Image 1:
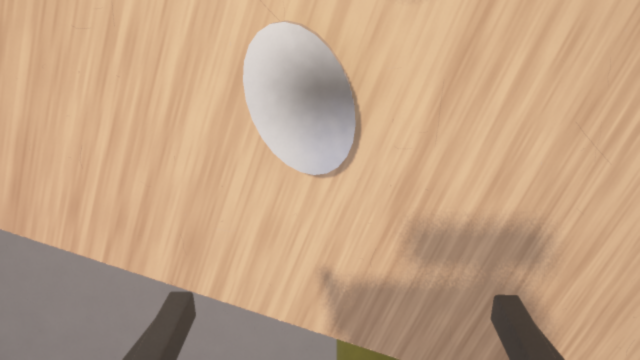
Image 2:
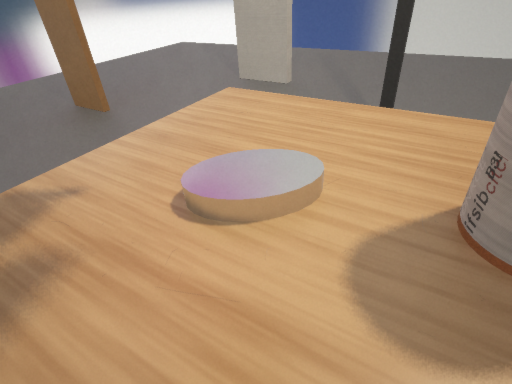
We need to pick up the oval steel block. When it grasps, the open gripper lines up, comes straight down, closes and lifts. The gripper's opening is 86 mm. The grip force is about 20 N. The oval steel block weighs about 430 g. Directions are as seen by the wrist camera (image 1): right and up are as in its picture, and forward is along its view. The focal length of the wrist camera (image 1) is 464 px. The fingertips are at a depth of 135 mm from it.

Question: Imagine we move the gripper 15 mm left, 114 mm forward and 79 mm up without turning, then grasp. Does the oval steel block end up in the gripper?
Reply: Yes

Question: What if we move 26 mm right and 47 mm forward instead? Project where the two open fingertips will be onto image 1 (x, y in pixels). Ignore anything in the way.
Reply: (293, 272) and (514, 274)

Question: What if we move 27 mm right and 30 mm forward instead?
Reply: (292, 281) and (537, 284)

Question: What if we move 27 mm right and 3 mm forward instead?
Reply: (288, 301) and (580, 304)

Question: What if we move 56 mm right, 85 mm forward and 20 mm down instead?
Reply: (359, 298) and (543, 300)

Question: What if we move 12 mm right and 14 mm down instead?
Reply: (236, 352) and (534, 356)
